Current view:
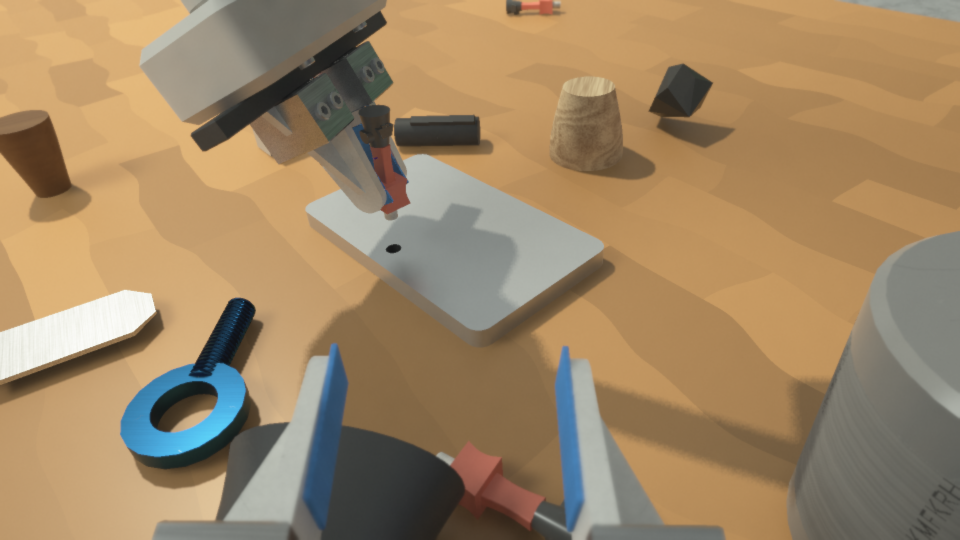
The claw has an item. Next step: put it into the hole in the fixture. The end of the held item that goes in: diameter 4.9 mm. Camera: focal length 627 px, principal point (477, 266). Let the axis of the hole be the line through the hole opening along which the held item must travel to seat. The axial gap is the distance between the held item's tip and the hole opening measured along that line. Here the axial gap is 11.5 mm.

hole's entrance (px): (393, 248)
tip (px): (391, 217)
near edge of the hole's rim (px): (394, 252)
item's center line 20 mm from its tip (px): (383, 168)
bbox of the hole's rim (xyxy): [386, 244, 400, 252]
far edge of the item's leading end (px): (390, 213)
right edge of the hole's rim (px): (400, 247)
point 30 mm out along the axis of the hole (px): (380, 178)
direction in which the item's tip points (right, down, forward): [0.06, 0.81, 0.59]
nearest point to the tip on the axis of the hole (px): (388, 223)
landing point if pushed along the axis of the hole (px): (395, 242)
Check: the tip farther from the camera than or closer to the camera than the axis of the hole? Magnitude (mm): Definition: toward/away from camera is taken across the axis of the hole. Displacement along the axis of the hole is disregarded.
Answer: 3.9 mm farther
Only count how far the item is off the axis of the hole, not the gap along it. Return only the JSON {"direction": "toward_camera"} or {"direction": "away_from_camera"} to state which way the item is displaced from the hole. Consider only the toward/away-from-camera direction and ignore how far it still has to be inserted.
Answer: {"direction": "away_from_camera"}
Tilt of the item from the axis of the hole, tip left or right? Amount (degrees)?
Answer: 1° left
